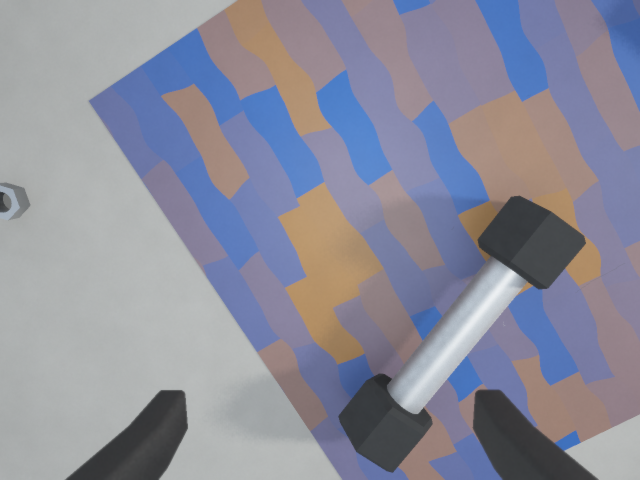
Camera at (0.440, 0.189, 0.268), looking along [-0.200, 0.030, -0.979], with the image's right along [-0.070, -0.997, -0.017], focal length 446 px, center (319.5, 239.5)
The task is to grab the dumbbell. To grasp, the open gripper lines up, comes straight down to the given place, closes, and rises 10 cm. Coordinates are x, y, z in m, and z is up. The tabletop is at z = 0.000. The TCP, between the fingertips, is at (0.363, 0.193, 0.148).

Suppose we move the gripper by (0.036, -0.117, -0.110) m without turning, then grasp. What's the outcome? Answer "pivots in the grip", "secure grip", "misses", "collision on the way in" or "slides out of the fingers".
slides out of the fingers
